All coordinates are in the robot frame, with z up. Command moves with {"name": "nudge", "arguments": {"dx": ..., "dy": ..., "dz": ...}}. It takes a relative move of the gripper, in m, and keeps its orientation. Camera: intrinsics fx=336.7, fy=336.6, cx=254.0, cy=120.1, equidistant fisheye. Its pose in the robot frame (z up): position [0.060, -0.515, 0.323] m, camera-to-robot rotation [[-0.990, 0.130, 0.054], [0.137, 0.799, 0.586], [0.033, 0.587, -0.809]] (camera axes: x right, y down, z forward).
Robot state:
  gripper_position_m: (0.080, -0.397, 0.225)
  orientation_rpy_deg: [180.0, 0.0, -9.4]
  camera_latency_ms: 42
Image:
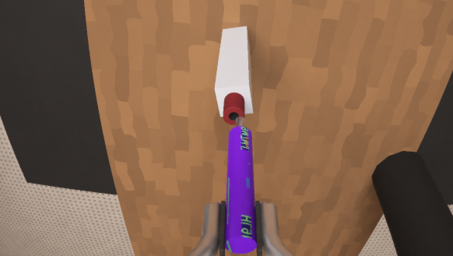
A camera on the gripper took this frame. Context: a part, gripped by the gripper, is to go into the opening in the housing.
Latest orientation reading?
[180.0, 0.0, -9.4]
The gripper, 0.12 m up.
{"name": "nudge", "arguments": {"dx": 0.000, "dy": 0.000, "dz": 0.120}}
